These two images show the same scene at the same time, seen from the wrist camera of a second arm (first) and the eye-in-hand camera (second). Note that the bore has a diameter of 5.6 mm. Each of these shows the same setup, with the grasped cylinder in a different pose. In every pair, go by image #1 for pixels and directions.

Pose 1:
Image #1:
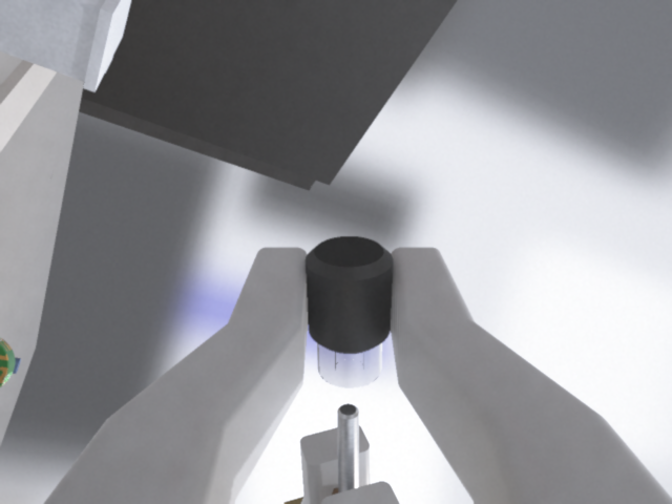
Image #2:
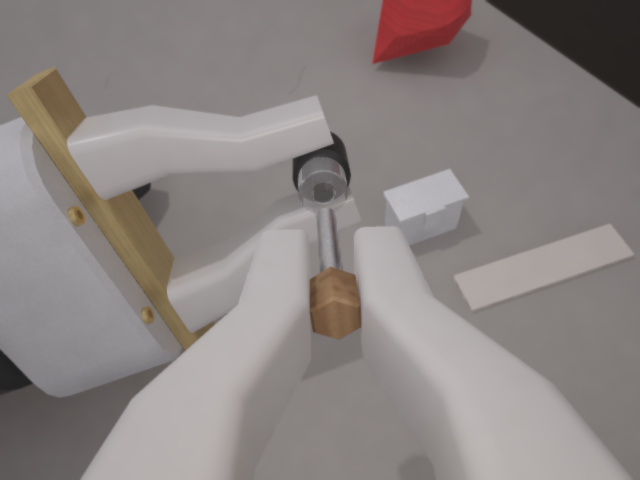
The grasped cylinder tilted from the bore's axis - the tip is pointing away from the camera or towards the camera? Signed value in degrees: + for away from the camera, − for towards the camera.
0

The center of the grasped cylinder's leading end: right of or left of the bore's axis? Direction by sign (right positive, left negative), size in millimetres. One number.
-0.3

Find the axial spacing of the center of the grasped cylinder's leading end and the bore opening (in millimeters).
10.4 mm

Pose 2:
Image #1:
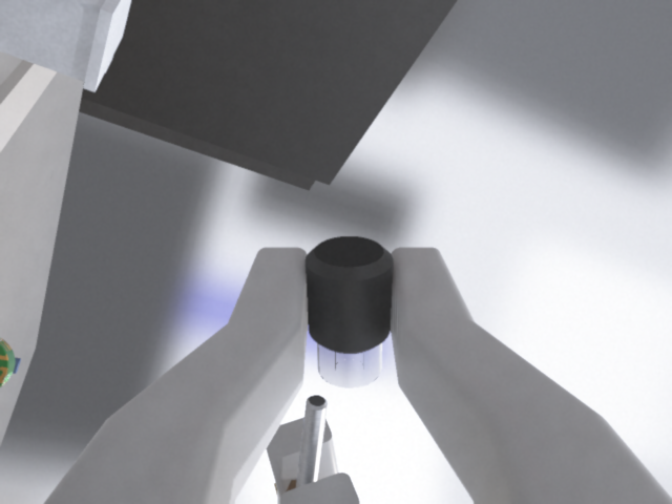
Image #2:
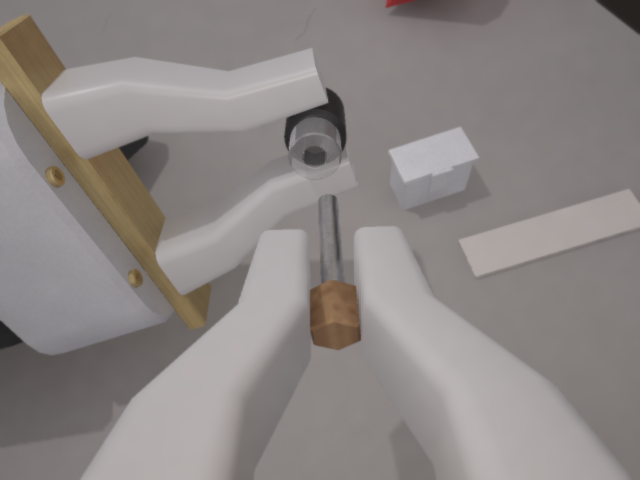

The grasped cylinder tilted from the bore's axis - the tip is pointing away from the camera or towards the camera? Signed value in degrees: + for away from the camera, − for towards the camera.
1

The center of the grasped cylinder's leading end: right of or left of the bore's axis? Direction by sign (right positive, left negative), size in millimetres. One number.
-6.6

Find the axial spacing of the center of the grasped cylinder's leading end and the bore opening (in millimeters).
8.7 mm

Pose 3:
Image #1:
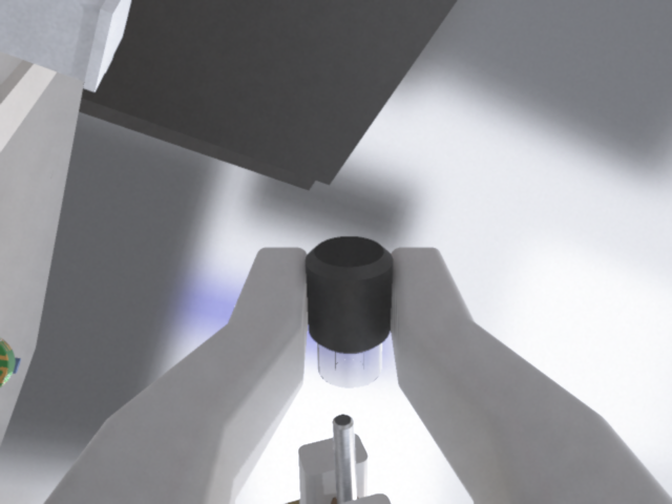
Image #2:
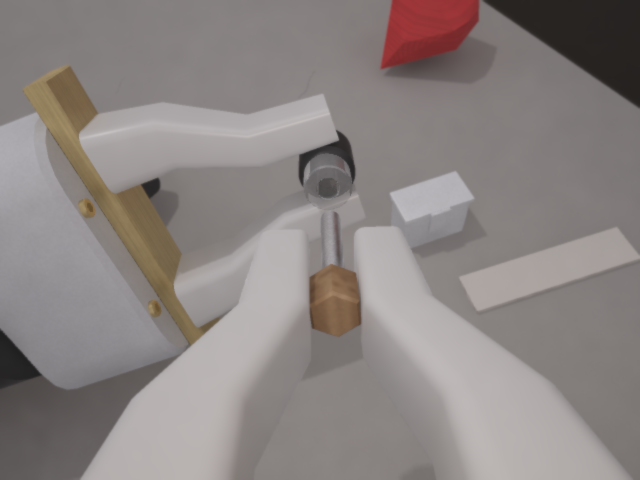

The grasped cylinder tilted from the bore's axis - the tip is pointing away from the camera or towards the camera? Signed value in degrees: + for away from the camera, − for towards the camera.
0

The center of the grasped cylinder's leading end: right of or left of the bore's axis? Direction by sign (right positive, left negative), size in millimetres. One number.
-1.4

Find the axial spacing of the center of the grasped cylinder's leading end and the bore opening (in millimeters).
12.9 mm

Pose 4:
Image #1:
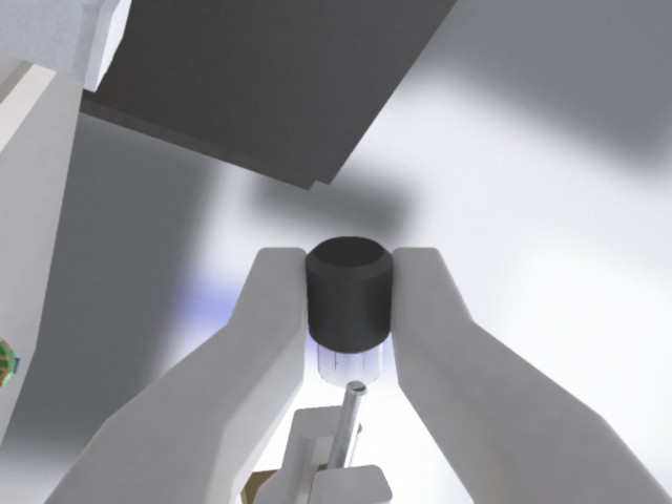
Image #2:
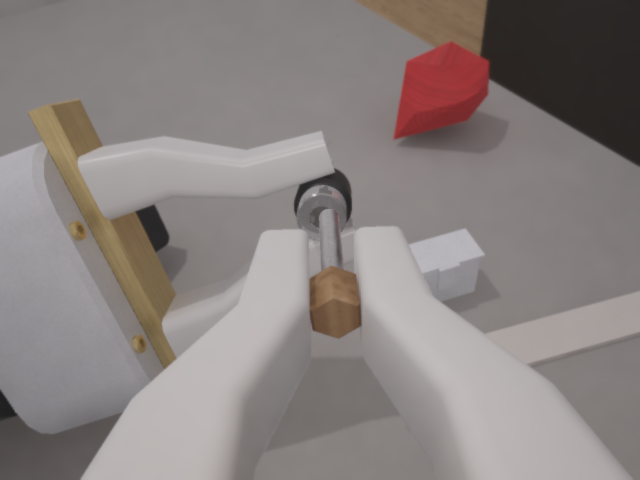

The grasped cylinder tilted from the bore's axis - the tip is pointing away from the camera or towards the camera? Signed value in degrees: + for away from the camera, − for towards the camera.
1

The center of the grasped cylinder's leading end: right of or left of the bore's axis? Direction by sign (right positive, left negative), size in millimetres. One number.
1.7

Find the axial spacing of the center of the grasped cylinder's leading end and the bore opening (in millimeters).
6.7 mm

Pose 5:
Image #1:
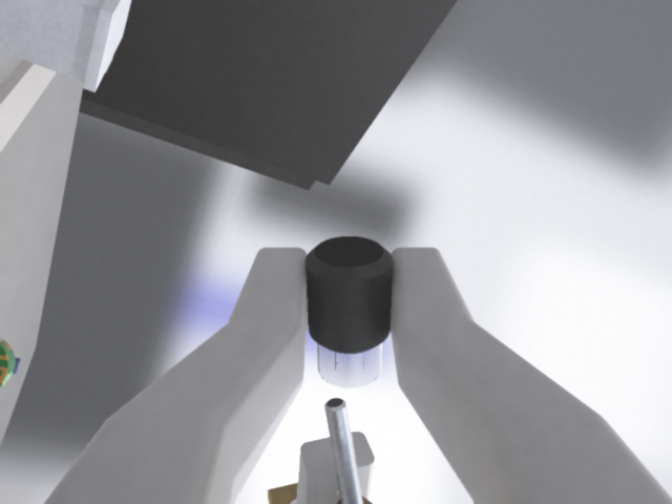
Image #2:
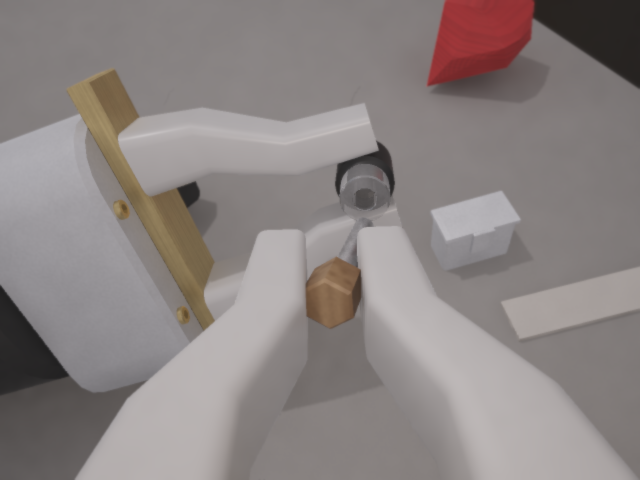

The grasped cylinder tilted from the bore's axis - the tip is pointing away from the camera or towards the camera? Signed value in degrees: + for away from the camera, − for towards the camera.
8

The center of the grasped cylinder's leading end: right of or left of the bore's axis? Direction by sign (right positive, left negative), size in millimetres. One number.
-3.0

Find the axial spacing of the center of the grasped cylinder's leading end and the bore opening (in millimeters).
7.6 mm

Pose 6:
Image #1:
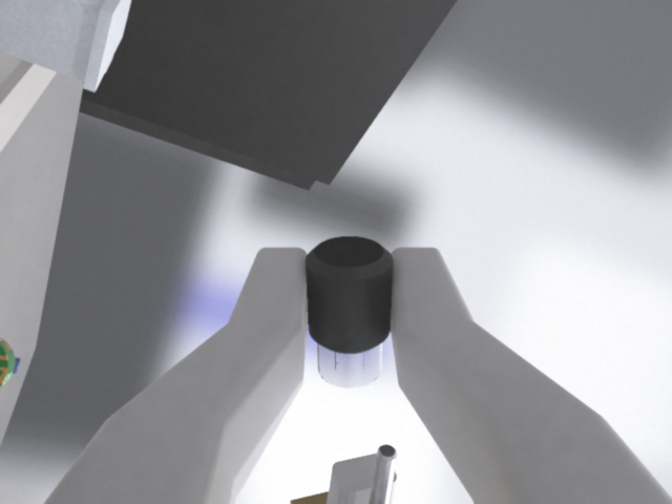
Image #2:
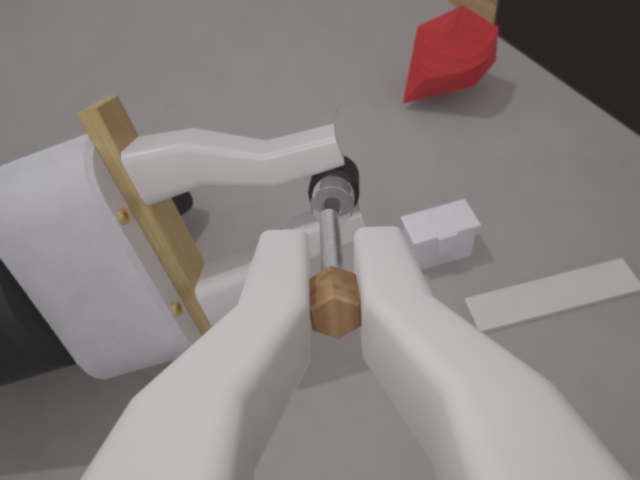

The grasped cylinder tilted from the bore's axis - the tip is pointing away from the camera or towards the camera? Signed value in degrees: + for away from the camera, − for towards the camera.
-3

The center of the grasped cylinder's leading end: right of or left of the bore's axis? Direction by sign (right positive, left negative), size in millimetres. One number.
8.2

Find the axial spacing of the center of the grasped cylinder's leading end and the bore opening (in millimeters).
25.5 mm
